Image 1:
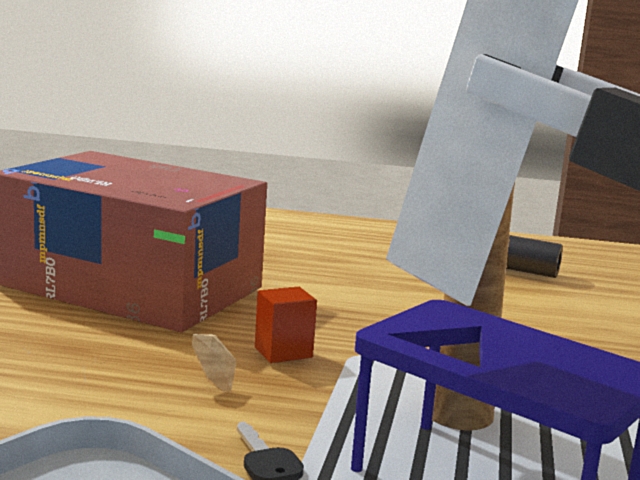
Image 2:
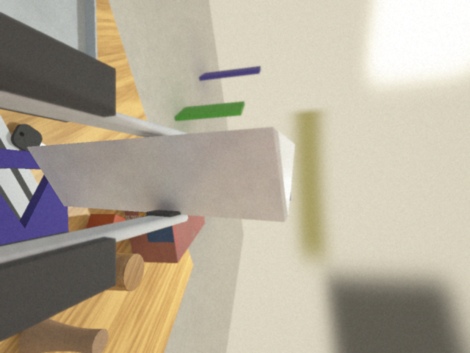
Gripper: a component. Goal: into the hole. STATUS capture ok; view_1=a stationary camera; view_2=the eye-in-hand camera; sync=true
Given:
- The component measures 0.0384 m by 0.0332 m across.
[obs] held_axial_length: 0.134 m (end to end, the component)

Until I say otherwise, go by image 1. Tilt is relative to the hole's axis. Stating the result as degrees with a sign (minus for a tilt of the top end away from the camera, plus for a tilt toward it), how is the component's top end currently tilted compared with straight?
+4°
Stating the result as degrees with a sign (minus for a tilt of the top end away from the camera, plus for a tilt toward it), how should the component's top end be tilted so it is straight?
-4°
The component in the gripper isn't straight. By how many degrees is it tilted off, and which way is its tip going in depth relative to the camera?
4°, tip away from the camera
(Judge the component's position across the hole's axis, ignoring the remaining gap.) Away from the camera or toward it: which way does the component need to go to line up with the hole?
away
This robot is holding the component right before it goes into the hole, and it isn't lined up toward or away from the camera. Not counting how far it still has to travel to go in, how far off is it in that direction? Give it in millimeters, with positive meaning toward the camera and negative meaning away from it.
+8.9 mm
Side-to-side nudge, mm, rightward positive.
5.8 mm
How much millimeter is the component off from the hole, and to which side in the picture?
5.8 mm to the left
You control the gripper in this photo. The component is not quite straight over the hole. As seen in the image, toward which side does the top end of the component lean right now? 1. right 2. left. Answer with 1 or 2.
1
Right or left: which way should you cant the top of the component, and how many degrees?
Left, 11 degrees
